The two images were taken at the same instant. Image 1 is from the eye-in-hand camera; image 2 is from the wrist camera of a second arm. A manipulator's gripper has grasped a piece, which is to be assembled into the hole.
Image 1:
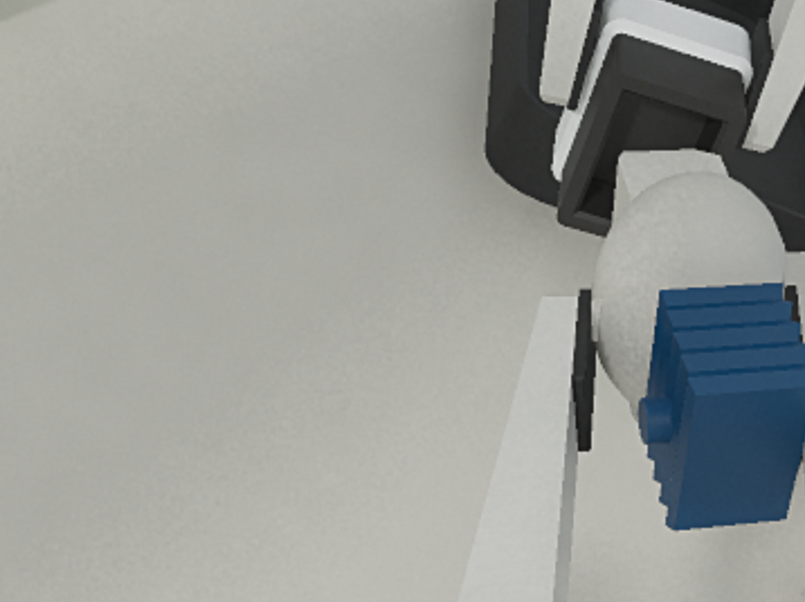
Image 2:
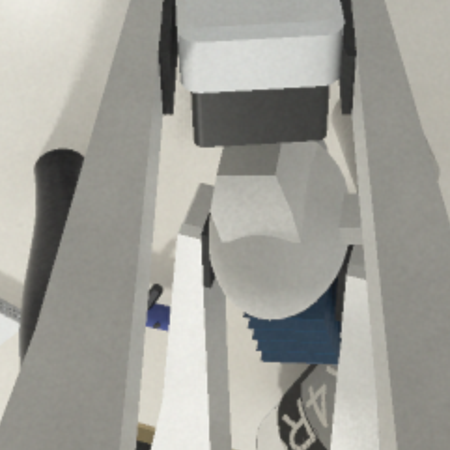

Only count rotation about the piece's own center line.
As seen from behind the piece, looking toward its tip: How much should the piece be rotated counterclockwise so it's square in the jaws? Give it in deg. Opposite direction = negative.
7
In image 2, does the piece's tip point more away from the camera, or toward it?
Toward
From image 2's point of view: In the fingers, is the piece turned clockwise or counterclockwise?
Counterclockwise
